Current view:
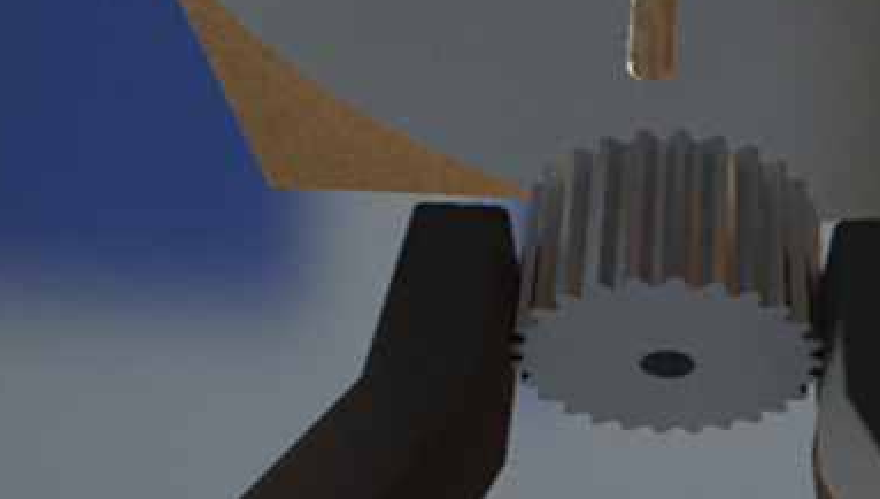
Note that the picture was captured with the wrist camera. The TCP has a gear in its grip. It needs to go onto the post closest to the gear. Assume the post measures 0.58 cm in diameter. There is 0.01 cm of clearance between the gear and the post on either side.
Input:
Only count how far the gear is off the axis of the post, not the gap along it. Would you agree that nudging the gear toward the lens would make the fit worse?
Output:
Yes
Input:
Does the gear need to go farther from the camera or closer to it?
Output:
Farther from the camera, by 1.4 mm.
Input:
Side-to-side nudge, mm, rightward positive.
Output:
-3.8 mm
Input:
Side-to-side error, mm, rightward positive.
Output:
3.8 mm
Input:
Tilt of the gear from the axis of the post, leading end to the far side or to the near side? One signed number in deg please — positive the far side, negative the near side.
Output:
2.4
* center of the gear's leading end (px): (672, 226)
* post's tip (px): (649, 69)
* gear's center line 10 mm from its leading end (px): (670, 298)
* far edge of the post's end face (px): (649, 81)
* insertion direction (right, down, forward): [0.02, -0.87, 0.50]
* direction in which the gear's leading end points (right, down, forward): [0.01, -0.84, 0.54]
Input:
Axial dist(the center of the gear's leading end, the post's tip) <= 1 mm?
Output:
no
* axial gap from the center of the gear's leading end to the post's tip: 24.7 mm
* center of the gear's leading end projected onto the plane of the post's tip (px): (679, 64)
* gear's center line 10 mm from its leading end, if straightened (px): (669, 300)
